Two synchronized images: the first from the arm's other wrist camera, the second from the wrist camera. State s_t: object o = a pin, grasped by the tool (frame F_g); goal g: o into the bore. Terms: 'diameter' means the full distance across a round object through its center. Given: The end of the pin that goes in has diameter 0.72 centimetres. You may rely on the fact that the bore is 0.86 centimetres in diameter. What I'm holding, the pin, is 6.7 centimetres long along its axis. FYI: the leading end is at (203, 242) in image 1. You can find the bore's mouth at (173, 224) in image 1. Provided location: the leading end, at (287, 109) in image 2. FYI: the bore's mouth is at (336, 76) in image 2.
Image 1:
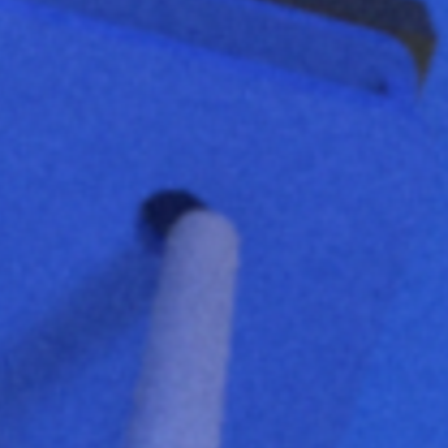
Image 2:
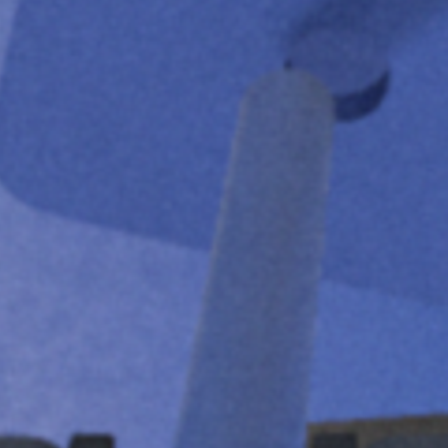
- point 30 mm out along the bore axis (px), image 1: (134, 413)
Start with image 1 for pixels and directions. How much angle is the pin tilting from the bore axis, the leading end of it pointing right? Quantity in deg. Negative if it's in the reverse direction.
0
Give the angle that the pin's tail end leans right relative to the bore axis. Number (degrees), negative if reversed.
0
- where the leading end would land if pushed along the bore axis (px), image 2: (292, 80)
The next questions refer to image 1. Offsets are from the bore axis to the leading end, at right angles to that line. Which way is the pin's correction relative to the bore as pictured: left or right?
Left
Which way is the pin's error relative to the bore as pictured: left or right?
Right
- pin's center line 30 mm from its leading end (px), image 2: (245, 401)
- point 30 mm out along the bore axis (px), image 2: (312, 345)
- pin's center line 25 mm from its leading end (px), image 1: (178, 403)
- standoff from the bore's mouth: 4 mm
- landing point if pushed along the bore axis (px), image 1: (206, 221)
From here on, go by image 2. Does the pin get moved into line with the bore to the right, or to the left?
right
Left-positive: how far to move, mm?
-3 mm
